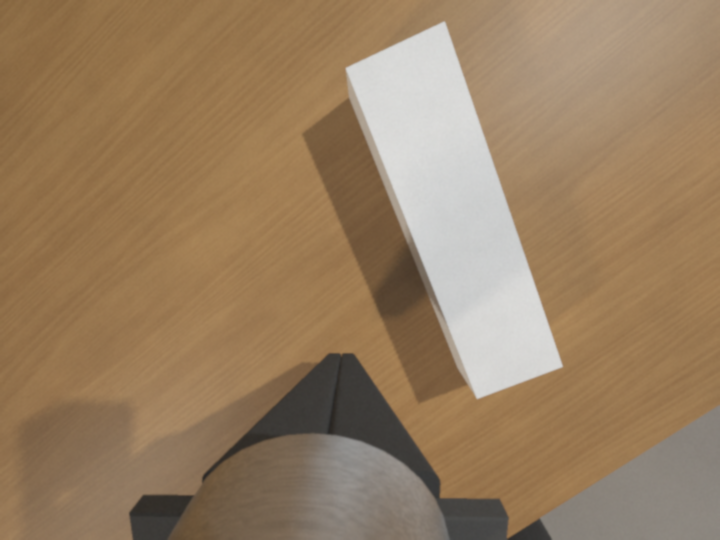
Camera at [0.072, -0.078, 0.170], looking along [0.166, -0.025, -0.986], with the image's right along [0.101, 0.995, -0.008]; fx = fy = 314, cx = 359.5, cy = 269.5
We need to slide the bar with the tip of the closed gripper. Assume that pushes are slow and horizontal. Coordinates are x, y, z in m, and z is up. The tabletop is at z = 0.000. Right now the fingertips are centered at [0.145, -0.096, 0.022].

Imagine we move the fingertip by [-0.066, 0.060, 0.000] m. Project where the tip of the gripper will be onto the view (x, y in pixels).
[453, 221]

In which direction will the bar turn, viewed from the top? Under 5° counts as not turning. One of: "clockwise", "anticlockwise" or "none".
none

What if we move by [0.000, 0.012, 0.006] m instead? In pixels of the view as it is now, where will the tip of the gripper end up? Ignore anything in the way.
[364, 370]
